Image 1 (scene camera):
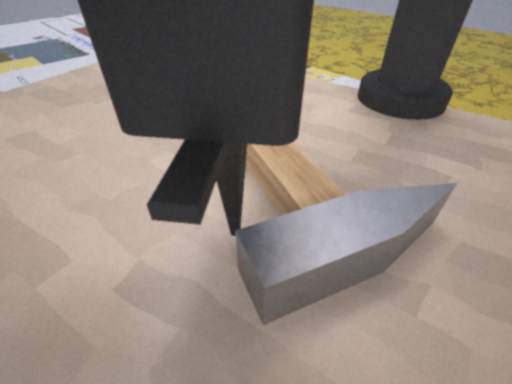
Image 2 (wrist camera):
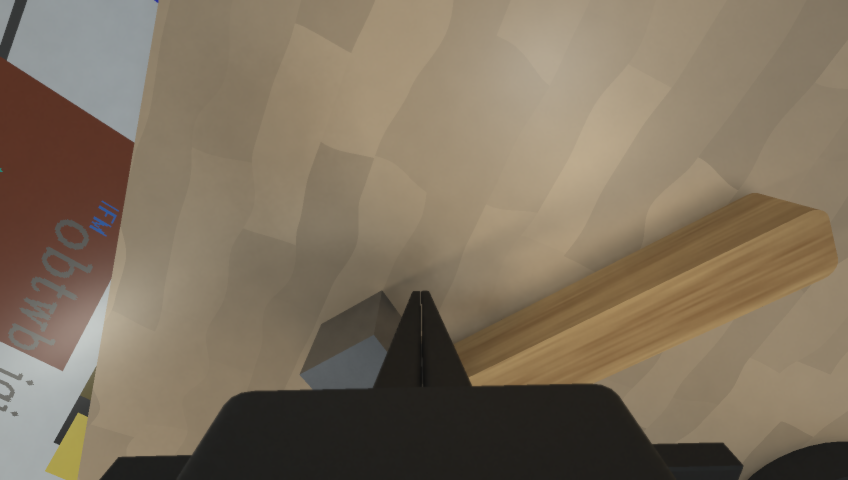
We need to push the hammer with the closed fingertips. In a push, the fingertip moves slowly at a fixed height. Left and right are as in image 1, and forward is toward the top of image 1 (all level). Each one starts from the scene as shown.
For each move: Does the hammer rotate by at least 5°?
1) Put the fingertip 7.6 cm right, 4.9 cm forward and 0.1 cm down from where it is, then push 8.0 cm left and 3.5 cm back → Yes.
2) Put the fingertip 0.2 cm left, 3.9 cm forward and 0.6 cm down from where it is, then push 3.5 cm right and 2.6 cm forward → Yes.
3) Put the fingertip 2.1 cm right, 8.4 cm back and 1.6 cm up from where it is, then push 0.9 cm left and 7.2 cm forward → Yes.
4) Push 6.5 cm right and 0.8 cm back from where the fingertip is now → No.
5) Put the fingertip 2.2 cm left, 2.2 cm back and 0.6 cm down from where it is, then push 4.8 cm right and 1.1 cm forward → No.
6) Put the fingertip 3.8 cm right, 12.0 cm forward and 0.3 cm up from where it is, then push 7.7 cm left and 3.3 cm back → Yes.
